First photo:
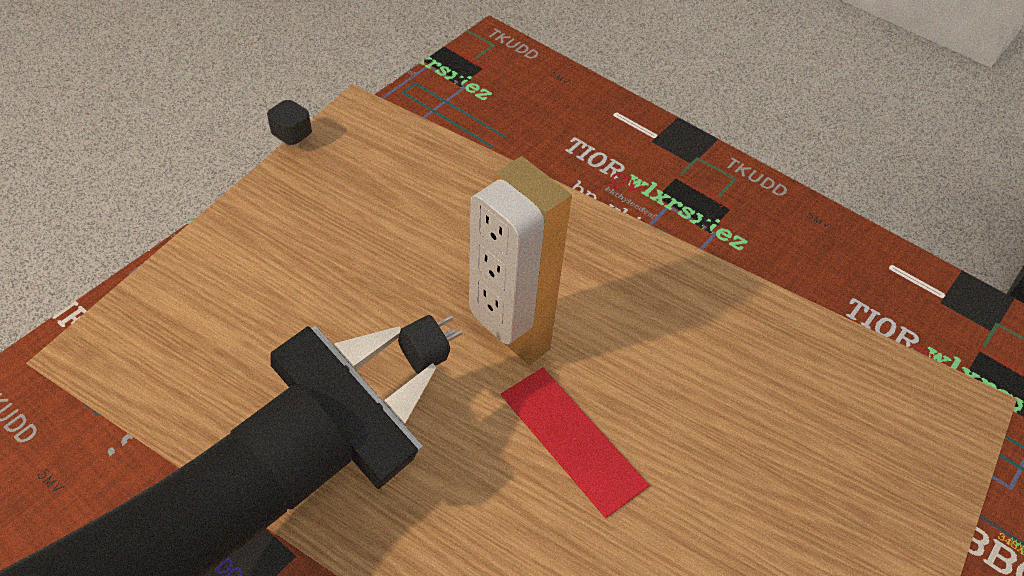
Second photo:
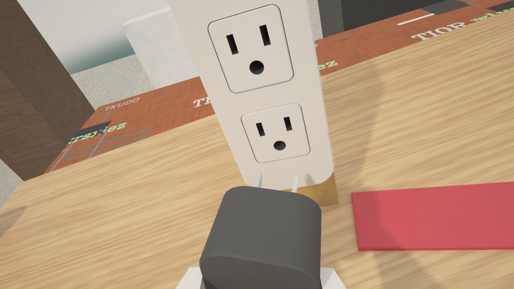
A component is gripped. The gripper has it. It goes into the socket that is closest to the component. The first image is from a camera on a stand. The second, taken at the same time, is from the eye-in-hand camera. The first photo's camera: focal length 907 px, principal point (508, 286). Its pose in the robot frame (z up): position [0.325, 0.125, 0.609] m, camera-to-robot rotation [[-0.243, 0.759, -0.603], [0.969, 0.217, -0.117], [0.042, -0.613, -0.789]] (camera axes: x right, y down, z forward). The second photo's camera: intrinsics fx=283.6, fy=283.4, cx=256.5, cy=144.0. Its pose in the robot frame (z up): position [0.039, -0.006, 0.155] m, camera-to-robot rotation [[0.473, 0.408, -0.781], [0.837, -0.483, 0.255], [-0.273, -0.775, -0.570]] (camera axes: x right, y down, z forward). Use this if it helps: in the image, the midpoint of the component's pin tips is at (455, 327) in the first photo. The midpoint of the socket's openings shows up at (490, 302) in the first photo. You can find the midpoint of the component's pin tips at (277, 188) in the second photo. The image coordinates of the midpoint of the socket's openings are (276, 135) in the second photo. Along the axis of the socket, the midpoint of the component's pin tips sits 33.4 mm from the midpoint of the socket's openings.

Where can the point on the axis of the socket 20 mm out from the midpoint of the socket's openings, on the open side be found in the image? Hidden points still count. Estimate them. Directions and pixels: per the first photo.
(470, 317)
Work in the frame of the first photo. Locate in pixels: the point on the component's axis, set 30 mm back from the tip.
(419, 346)
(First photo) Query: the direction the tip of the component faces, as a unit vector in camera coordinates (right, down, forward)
[0.82, -0.43, 0.39]
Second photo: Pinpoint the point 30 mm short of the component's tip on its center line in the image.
(262, 265)
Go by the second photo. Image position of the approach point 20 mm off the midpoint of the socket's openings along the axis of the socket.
(277, 164)
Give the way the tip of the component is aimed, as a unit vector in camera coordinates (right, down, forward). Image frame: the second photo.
[0.19, -0.62, 0.76]
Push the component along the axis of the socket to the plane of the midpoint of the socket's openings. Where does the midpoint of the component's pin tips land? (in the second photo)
(276, 135)
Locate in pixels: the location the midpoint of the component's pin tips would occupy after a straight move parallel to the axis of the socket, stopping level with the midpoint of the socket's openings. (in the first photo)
(490, 302)
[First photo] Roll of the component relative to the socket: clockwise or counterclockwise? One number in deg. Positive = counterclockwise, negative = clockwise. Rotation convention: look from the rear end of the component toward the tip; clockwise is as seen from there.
-15
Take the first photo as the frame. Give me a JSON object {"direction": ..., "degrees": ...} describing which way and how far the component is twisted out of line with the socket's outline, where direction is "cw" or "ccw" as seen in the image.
{"direction": "cw", "degrees": 15}
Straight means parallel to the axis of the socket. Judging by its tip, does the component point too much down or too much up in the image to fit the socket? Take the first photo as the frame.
down
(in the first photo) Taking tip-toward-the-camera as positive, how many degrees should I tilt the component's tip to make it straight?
-3 degrees
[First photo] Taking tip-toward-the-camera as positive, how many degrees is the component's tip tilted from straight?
3 degrees
